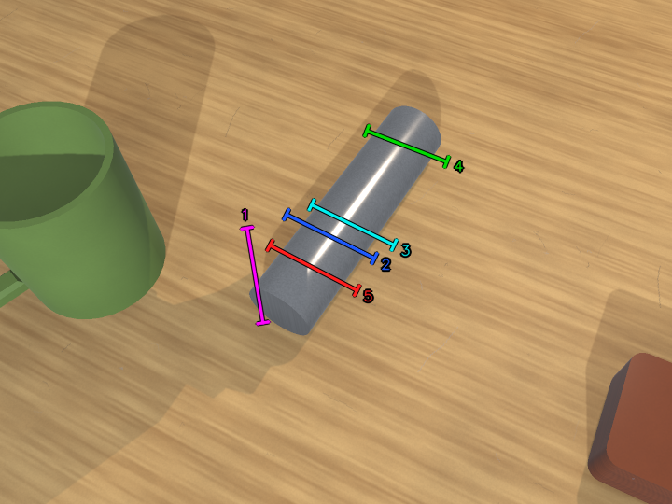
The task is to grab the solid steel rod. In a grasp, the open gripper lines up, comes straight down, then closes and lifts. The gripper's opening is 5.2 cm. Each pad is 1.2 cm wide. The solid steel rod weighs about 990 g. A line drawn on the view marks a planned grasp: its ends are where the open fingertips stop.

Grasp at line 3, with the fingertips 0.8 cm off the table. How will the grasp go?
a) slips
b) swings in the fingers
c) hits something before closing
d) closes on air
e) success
e
